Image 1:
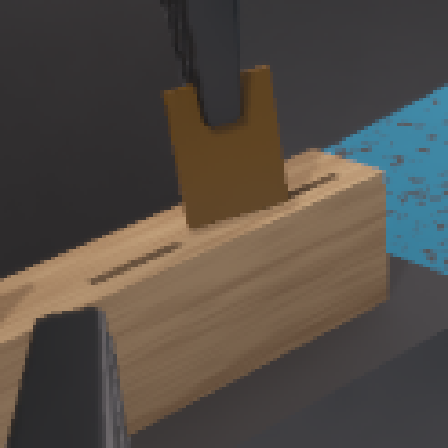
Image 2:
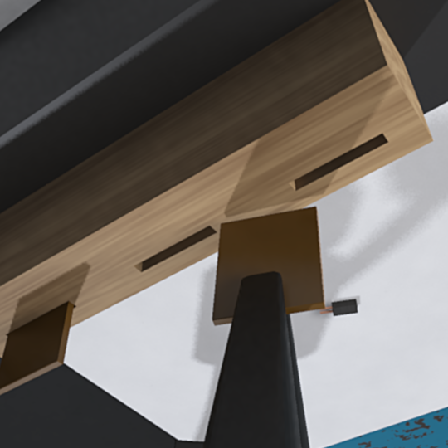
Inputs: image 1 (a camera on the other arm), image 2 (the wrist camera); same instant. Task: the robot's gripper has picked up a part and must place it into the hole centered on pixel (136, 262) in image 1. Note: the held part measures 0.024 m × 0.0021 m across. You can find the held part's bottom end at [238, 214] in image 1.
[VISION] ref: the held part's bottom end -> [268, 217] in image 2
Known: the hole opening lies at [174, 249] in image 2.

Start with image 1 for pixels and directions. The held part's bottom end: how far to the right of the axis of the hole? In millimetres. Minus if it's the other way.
23.5
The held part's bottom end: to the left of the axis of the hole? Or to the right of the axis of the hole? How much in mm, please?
23.5 mm right
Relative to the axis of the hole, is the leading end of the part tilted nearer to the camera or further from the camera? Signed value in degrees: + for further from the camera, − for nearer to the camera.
-3.8
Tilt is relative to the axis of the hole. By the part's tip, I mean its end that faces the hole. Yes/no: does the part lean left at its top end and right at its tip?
yes
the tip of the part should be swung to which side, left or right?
left
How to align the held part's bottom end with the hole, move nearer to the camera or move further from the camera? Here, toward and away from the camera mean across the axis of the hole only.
Nearer
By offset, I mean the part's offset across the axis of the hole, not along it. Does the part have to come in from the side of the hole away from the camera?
Yes
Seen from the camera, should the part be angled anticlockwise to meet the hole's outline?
Yes
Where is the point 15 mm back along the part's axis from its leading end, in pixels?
[228, 152]
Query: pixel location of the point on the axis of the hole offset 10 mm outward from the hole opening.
[131, 221]
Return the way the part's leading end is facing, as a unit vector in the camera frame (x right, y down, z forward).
[0.20, 0.91, 0.36]
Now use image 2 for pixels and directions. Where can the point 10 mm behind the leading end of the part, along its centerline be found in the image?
[268, 244]
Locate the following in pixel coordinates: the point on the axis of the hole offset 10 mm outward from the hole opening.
[173, 278]
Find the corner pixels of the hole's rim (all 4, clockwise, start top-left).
[133, 266], [209, 225], [217, 232], [141, 272]
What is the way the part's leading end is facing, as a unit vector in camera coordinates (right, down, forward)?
[0.00, -0.66, 0.75]
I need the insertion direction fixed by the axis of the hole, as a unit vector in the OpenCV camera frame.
[-0.07, -0.71, 0.70]
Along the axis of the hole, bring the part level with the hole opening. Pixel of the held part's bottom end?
[268, 210]
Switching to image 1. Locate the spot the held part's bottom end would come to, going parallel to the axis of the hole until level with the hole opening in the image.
[239, 224]
